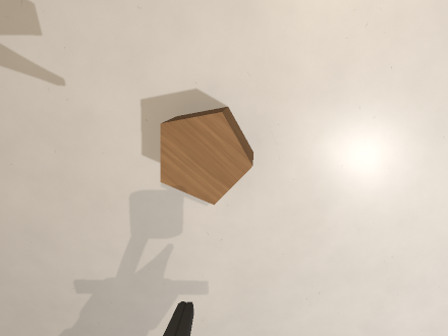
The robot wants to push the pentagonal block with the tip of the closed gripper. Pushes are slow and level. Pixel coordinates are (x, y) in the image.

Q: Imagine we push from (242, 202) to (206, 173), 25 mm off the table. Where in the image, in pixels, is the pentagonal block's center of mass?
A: (206, 152)

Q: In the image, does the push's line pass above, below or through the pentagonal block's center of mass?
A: Below it

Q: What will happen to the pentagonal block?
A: It slides, and turns clockwise by about 20° (seen from above).
